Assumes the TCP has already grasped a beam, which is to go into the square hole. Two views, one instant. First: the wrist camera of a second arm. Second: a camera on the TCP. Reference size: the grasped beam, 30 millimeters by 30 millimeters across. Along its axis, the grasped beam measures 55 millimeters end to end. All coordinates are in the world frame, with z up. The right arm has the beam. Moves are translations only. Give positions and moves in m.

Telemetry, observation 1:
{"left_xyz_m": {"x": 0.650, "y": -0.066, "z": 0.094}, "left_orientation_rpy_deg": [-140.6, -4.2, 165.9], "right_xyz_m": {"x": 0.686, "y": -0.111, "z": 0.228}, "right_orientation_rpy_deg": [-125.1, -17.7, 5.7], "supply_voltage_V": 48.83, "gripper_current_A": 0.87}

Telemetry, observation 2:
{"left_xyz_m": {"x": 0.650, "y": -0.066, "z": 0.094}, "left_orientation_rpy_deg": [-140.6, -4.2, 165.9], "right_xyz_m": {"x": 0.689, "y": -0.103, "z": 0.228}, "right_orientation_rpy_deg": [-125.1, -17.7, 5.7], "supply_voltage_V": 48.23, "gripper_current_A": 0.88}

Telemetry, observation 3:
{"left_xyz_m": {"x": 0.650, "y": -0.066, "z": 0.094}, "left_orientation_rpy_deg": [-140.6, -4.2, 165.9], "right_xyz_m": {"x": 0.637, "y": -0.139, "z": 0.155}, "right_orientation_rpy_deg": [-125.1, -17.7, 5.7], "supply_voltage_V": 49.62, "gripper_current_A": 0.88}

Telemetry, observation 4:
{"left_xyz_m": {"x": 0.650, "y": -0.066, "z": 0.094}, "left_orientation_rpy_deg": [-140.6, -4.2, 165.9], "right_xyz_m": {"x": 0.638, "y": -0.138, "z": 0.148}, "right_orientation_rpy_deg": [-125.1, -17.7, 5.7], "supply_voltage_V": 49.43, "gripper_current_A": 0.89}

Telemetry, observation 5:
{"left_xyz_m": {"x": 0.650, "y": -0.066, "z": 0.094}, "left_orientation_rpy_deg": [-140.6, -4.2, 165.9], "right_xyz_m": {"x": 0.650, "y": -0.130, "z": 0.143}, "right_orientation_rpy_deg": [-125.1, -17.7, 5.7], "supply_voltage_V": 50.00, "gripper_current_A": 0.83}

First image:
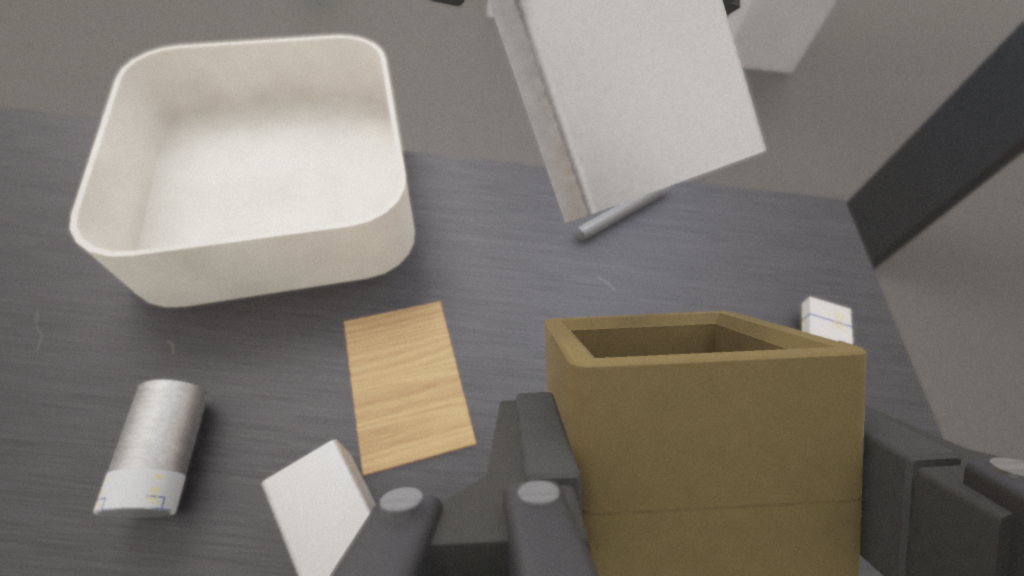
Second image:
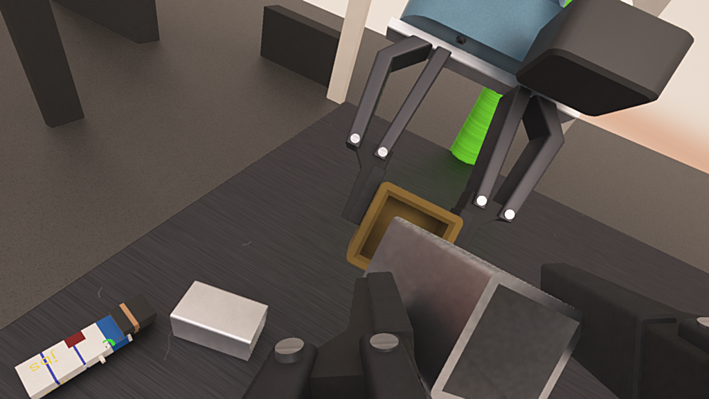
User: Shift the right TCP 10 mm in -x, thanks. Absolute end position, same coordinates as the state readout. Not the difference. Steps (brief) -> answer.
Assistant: Now at {"x": 0.650, "y": -0.130, "z": 0.143}
Move by {"x": -0.010, "y": 0.000, "z": 0.000}
x: 0.650 - 0.010 = 0.640
y: -0.130 + 0.000 = -0.130
z: 0.143 + 0.000 = 0.143
=> {"x": 0.640, "y": -0.130, "z": 0.143}
